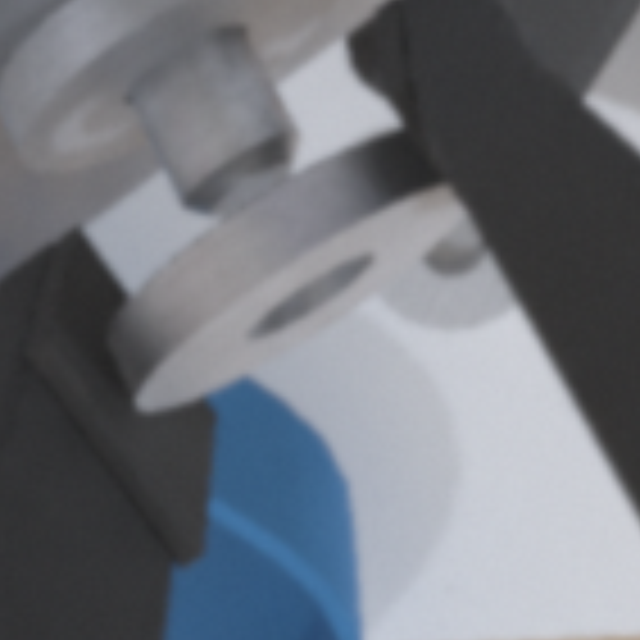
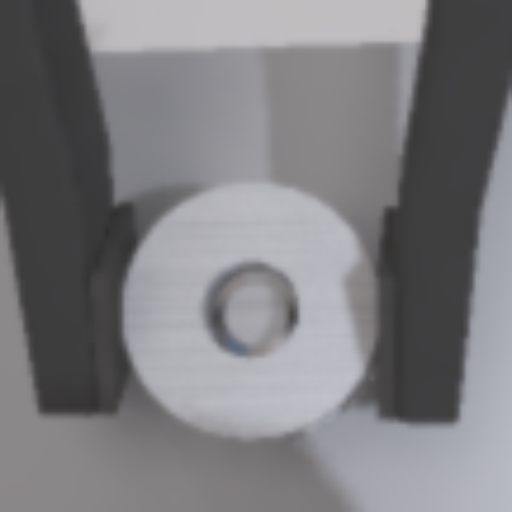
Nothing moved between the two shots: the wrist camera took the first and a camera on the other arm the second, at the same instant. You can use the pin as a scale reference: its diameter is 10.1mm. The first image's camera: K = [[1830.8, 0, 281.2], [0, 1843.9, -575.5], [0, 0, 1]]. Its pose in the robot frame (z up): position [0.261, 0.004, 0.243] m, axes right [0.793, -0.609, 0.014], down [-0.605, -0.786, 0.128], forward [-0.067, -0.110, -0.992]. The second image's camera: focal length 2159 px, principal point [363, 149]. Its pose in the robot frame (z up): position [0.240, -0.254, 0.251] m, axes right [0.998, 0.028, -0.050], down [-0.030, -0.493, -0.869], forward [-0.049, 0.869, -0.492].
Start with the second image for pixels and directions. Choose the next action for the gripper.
It's lined up and straight, so push it straight on.
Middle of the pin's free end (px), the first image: [252, 190]
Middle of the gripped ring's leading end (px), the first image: [279, 234]
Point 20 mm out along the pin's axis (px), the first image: [394, 462]
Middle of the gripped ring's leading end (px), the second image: [254, 312]
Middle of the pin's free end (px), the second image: [256, 314]
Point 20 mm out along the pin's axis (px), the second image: [236, 301]
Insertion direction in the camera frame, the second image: [0.05, 0.15, 0.99]
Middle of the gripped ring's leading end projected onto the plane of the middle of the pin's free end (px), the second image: [258, 314]
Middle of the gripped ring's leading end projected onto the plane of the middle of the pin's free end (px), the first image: [255, 188]
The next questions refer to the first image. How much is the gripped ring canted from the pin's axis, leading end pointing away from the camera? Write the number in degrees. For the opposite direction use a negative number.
0
